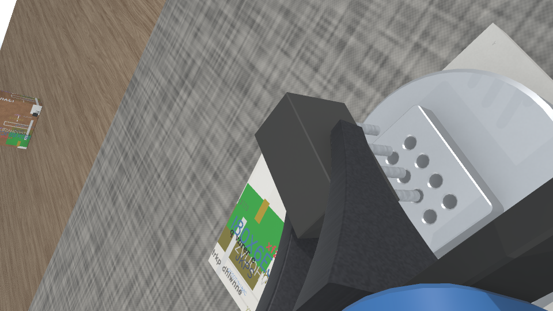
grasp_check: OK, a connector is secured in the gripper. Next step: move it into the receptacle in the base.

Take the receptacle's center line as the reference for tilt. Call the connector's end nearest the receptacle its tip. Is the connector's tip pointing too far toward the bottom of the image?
No

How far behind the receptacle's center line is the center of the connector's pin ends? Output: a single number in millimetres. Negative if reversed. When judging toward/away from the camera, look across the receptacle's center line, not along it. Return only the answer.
0.1

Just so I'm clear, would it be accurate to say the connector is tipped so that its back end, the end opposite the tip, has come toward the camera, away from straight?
No

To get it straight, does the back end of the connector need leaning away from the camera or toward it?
Toward the camera

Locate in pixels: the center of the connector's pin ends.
(385, 170)

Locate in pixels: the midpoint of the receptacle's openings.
(418, 178)

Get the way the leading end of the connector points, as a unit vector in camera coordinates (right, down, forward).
[0.78, 0.07, 0.62]

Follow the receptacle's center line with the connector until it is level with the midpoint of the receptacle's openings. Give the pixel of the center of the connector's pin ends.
(418, 177)

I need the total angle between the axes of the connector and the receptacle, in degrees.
6.7°
